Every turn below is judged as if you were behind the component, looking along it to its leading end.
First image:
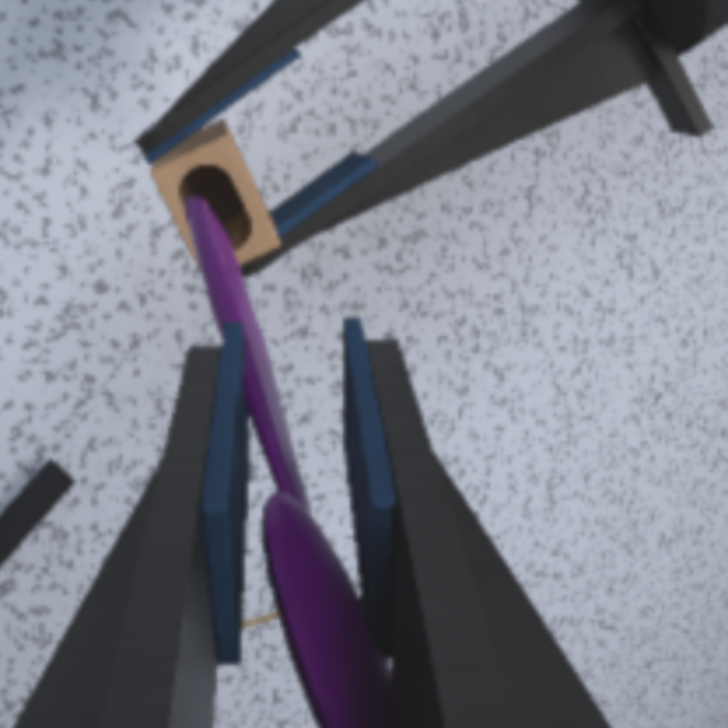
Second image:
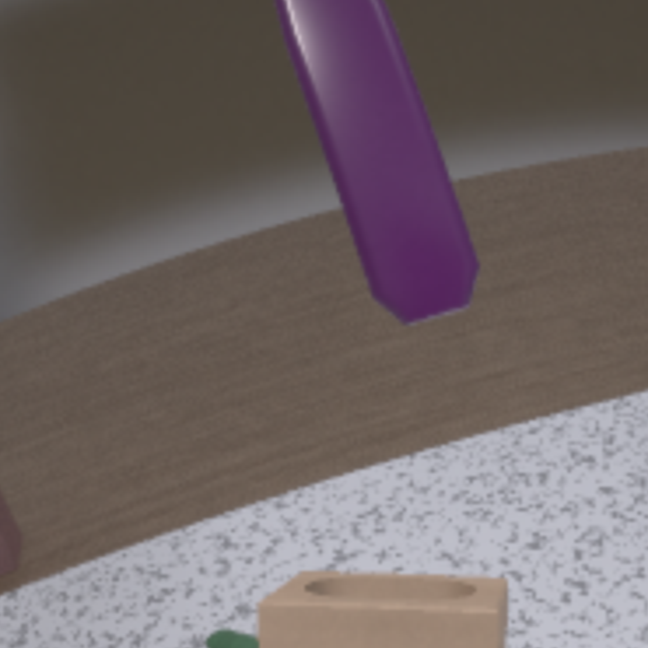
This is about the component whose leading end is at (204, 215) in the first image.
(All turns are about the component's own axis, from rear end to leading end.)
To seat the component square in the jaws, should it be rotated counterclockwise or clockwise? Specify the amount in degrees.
25 deg clockwise
